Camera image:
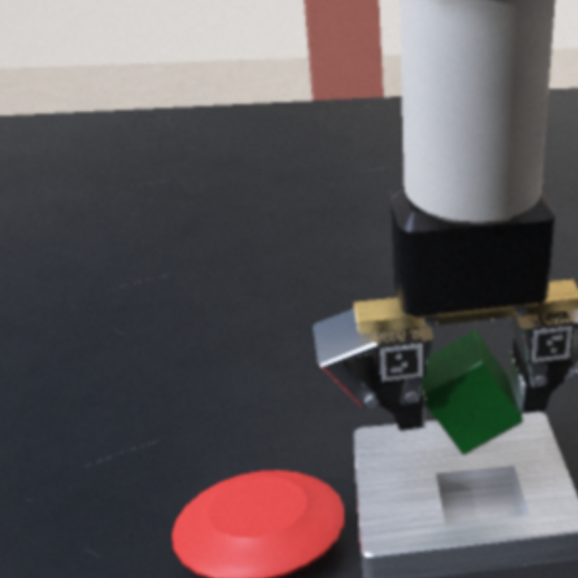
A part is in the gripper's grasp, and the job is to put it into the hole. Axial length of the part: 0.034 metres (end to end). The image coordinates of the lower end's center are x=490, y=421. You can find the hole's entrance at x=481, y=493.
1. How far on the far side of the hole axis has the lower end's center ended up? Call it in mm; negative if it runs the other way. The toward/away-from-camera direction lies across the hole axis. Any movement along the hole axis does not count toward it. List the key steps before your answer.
Lower end at x=490, y=421, hole at x=481, y=493
Gap along the axis ≈ 36.9 mm
Pushed straight in, it lands at x=489, y=491
Its miss has a component of 1.9 px away from the camera
Scale that way ≈ 1.44 px/mm
Offset = 1.9 / 1.44 = 1.3 mm
So: 1.3
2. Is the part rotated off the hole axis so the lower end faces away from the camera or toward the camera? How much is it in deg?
away, 2 degrees
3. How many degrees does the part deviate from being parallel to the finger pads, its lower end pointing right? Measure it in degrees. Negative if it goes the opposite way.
29
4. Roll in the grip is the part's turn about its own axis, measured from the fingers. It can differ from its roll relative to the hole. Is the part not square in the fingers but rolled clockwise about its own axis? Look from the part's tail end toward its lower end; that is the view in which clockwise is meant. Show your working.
Across its lower end, its midline runs from x=462, y=436 to x=518, y=405
Square in the fingers, that would run from x=463, y=439 to x=517, y=403
So it's rolled about 8° clockwise
So: yes
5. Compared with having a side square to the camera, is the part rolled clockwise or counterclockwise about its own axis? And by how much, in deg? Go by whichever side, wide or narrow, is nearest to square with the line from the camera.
clockwise, 13 degrees
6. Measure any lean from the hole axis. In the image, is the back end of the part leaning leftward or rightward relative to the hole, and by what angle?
Leftward, 31°
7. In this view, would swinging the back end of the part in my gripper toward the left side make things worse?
Yes
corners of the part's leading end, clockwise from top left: x=460, y=419, x=514, y=389, x=522, y=422, x=465, y=454
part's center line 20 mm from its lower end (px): x=465, y=386
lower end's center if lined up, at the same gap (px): x=481, y=422
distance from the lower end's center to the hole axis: 3.8 mm
